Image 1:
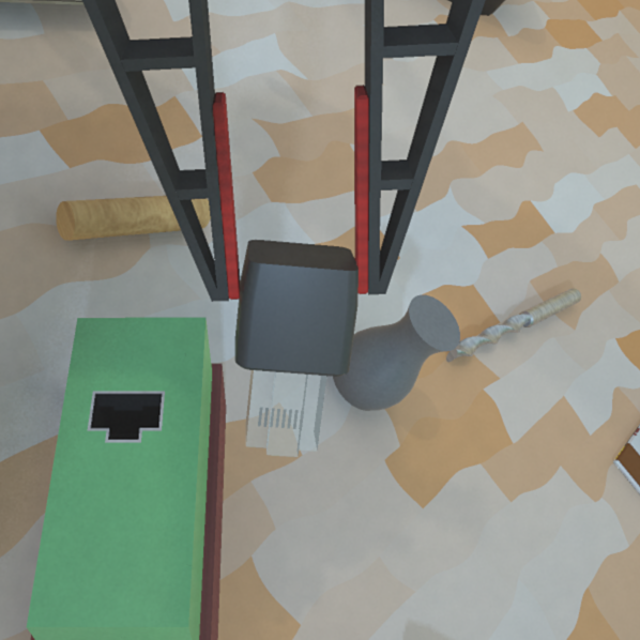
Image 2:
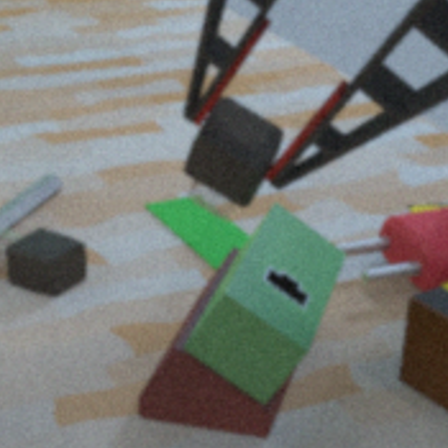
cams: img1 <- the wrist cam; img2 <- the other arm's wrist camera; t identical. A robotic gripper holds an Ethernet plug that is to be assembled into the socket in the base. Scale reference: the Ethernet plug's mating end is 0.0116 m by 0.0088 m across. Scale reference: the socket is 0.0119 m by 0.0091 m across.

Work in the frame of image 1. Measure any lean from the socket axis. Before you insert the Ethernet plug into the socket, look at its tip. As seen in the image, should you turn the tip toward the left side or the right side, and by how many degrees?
The right side, 12 degrees
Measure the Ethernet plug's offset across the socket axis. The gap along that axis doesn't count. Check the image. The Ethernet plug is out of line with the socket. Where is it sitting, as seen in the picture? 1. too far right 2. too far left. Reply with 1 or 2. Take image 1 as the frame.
1
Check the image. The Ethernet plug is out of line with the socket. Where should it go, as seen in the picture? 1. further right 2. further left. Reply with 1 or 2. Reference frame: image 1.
2
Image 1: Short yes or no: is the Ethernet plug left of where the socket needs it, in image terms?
No
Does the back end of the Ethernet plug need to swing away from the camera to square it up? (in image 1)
No
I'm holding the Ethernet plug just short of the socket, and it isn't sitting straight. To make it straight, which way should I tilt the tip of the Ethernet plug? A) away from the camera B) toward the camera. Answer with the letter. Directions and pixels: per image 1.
A
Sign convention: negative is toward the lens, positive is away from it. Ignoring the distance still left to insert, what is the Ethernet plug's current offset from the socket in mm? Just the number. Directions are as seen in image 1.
-12.1
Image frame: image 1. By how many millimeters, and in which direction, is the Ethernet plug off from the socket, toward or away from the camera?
12.1 mm toward the camera
